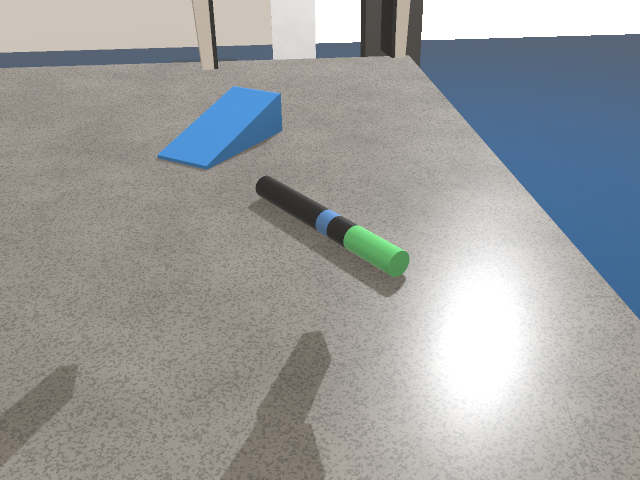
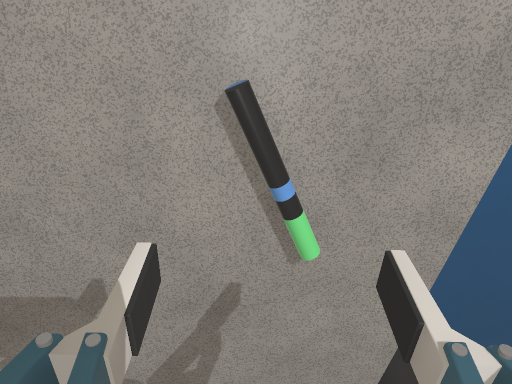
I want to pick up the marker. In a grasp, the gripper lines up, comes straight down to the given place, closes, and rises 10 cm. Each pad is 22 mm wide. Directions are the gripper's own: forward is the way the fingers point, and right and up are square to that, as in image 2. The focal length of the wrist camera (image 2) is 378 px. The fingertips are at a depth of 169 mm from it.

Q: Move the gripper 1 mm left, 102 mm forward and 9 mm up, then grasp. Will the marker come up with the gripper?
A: Yes.

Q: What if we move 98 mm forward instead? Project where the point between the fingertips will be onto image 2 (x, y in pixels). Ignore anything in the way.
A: [265, 167]

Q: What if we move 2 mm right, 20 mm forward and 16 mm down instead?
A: [272, 263]
